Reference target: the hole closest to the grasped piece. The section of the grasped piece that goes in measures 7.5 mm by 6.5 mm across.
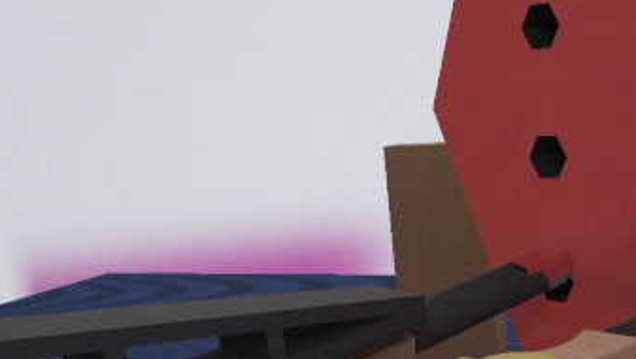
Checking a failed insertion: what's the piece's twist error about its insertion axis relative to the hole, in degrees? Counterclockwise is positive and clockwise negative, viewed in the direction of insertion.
-16°
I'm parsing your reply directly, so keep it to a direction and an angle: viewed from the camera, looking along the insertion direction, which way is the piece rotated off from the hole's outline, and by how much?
clockwise 16°
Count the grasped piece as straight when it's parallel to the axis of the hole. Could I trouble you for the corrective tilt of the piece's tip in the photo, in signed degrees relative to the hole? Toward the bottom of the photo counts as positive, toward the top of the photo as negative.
+6°
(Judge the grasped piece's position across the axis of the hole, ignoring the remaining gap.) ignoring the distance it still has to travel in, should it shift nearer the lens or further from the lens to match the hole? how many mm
further from the lens, 3 mm
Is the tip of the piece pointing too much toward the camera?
Yes
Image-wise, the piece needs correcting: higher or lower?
Lower
